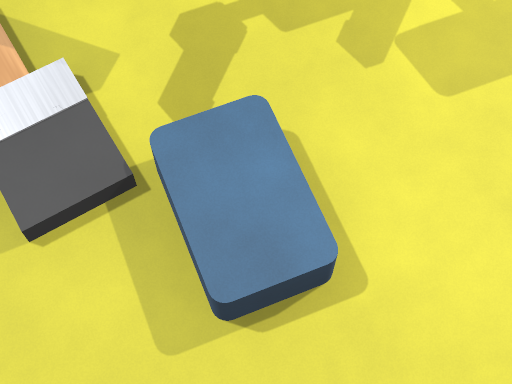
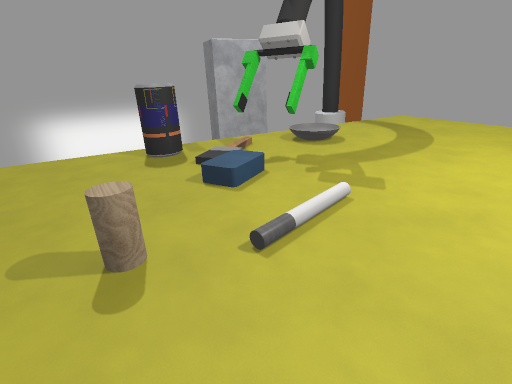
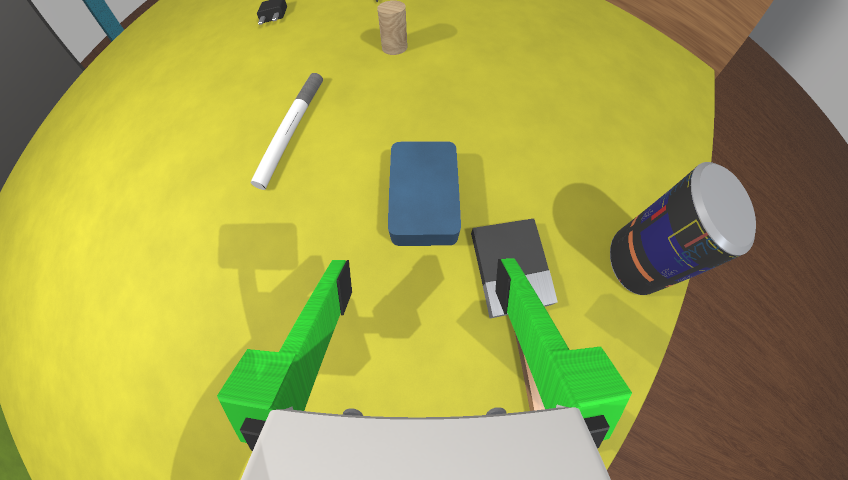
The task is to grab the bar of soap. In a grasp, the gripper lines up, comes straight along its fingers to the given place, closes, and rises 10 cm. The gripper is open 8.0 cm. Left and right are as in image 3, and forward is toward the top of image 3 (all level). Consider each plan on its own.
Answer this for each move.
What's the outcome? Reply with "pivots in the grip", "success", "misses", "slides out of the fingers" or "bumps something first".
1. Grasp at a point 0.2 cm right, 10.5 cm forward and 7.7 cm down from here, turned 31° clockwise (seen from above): bumps something first
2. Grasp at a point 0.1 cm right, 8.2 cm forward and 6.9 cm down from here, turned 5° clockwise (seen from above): success
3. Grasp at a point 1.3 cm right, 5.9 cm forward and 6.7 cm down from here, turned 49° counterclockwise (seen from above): slides out of the fingers
